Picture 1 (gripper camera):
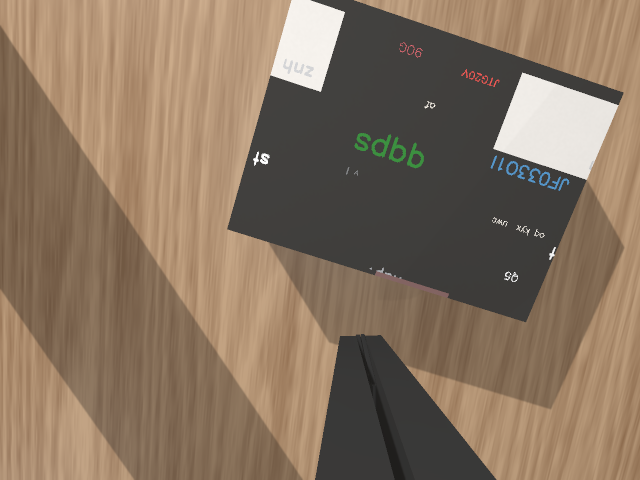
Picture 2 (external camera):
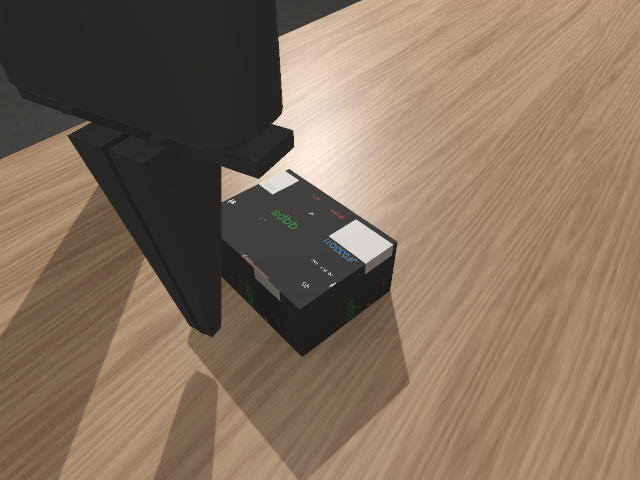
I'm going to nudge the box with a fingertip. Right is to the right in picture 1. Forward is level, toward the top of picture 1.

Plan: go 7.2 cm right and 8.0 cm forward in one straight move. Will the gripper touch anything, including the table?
Yes
